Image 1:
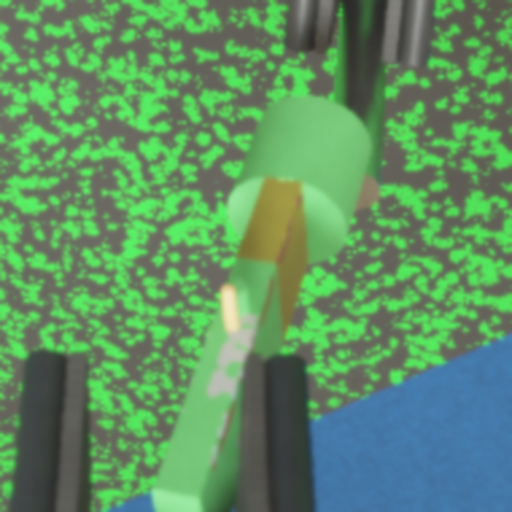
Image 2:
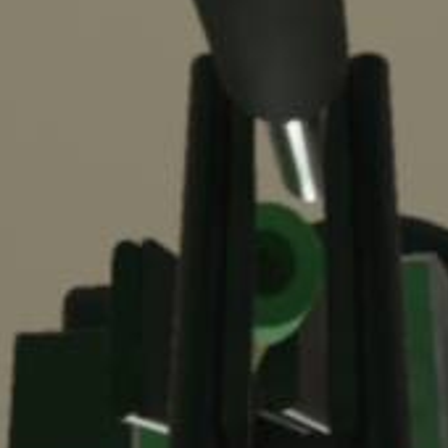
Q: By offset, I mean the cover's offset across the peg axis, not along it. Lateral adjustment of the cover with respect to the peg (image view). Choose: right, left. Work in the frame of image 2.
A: Right
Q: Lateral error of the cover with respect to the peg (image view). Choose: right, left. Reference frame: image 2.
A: Left
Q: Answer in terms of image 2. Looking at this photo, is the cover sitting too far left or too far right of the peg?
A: It's sitting too far left.
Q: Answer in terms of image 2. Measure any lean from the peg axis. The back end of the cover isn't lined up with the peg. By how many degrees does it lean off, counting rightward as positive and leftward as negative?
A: -9°
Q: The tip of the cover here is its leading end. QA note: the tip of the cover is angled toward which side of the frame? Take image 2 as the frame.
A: Right
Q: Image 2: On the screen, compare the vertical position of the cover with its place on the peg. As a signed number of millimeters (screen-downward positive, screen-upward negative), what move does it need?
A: -8.0 mm
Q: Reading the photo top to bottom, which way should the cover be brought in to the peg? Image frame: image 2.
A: Toward the top
